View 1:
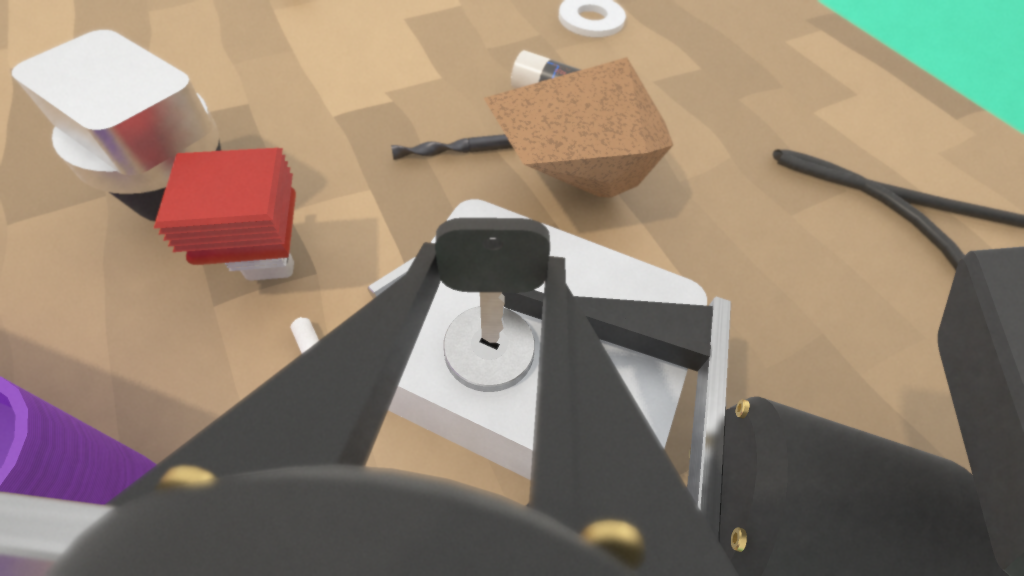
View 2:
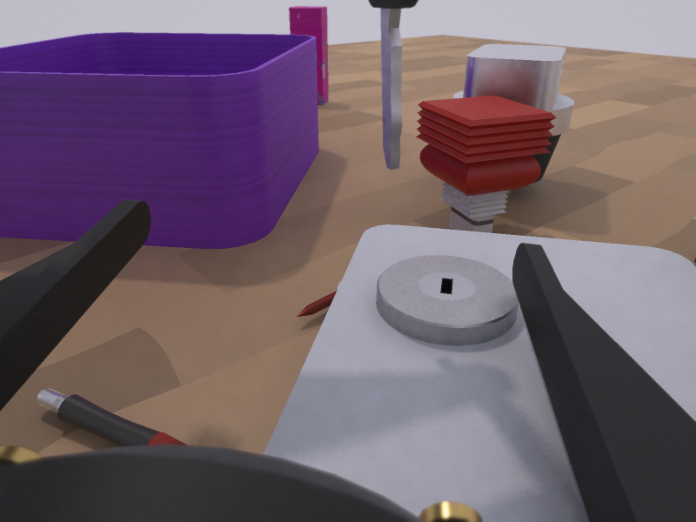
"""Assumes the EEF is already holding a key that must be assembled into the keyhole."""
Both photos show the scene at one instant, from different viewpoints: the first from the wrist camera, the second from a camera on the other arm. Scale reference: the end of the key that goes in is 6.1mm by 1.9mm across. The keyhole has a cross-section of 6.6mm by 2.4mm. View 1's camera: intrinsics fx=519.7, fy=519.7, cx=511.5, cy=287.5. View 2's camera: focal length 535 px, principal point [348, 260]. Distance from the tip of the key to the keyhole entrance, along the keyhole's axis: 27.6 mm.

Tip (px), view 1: [493, 339]
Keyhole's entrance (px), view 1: [489, 343]
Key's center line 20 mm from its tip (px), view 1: [493, 302]
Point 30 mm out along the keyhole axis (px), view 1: [491, 292]
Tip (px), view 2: [392, 167]
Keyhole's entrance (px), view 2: [446, 286]
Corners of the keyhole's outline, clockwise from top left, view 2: [442, 278], [453, 279], [451, 294], [440, 293]
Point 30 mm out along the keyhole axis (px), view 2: [460, 149]
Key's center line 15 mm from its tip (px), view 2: [392, 83]
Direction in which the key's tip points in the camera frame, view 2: [0.05, 0.89, 0.46]
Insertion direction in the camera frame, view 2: [0.00, 0.88, 0.47]
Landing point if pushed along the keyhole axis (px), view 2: [387, 295]
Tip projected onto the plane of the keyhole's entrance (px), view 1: [491, 381]

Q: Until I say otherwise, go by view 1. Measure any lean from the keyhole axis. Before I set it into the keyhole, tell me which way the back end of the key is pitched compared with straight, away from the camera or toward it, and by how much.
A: Toward the camera by 3°

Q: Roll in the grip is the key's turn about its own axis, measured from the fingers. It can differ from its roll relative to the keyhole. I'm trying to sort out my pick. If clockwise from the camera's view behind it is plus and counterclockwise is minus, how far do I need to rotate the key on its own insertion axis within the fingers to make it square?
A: 7°

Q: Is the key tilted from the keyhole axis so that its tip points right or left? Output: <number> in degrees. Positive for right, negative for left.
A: 1

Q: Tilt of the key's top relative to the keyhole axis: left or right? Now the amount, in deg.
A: Left, 1 deg

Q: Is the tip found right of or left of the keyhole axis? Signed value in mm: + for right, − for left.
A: 1

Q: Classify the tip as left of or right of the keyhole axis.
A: Right

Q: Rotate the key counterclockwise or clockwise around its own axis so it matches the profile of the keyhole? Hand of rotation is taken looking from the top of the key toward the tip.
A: Clockwise

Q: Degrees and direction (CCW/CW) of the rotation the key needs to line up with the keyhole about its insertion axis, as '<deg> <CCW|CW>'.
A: 25 CW

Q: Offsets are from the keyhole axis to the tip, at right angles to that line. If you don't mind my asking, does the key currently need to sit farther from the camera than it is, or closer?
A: farther

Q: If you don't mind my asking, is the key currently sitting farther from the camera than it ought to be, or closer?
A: closer

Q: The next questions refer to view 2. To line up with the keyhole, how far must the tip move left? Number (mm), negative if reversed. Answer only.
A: -12

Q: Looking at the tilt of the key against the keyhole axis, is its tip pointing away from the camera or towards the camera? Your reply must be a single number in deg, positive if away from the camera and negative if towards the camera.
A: 0
